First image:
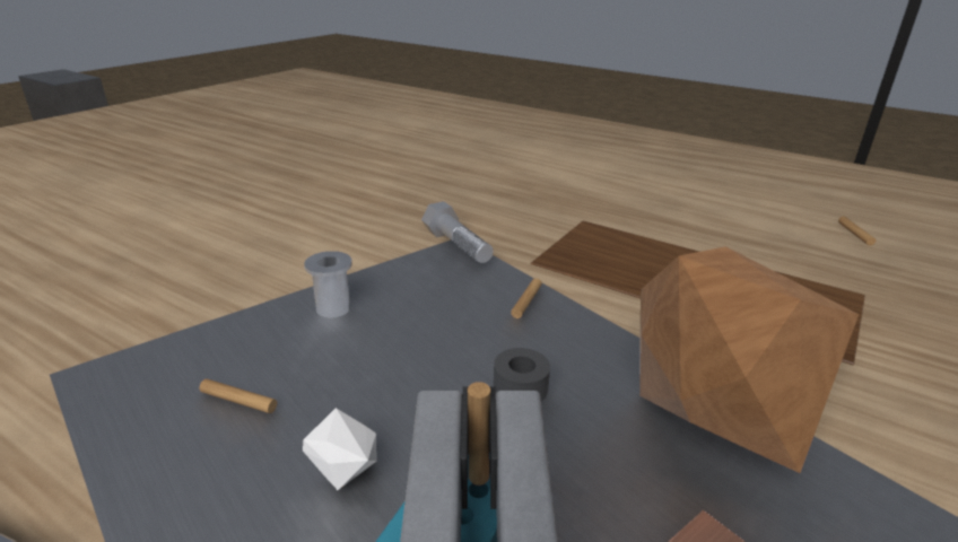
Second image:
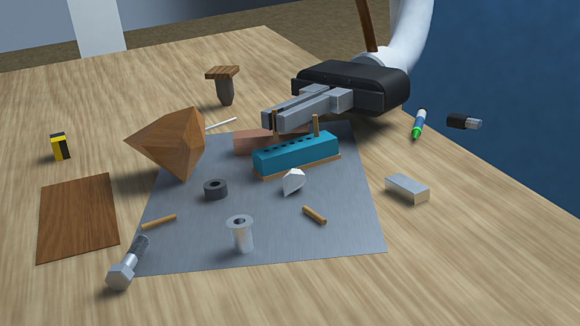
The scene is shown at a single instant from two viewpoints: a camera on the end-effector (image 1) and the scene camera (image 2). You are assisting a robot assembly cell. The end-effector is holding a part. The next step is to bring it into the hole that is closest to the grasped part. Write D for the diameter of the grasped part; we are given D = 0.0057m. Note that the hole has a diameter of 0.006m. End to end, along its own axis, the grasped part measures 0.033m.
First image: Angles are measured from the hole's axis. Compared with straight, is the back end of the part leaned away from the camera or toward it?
Toward the camera

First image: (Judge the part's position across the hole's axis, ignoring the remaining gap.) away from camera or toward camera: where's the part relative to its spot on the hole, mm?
toward camera, 3 mm

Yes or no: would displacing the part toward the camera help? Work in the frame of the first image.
No
